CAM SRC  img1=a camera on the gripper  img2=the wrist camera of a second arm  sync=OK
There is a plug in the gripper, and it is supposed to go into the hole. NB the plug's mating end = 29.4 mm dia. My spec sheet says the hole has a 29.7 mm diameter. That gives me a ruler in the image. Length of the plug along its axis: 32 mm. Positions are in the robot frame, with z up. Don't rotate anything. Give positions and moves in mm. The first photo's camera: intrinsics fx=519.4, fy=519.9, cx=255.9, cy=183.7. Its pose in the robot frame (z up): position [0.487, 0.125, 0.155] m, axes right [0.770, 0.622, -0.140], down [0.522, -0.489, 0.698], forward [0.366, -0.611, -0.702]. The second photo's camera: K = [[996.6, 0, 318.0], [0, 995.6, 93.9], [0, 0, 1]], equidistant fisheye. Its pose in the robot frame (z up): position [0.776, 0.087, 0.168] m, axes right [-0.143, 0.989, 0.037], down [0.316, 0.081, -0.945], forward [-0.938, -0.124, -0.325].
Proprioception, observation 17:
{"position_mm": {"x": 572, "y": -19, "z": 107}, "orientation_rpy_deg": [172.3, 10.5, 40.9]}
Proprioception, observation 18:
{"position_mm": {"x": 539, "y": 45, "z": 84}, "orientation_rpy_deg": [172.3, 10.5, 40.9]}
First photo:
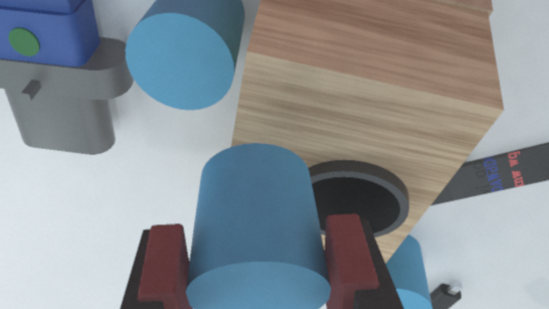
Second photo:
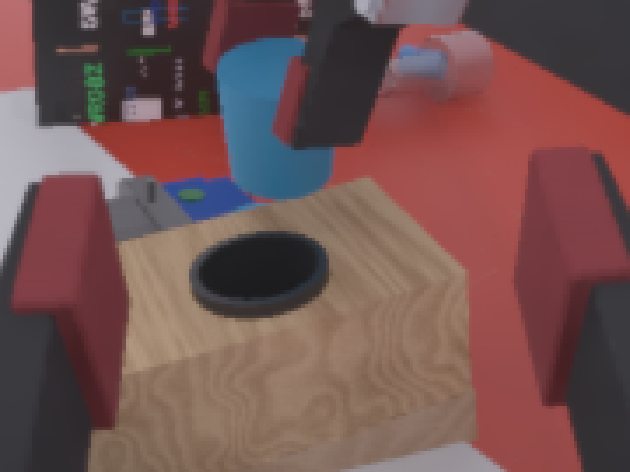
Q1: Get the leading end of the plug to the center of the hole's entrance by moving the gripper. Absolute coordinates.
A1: {"x": 571, "y": 45, "z": 72}
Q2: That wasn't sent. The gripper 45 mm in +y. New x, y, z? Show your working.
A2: Now at {"x": 539, "y": 45, "z": 84}
Move by {"x": 0, "y": 45, "z": 0}
x: 539 + 0 = 539
y: 45 + 45 = 90
z: 84 + 0 = 84
=> {"x": 539, "y": 90, "z": 84}
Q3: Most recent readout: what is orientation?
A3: [172.3, 10.5, 40.9]
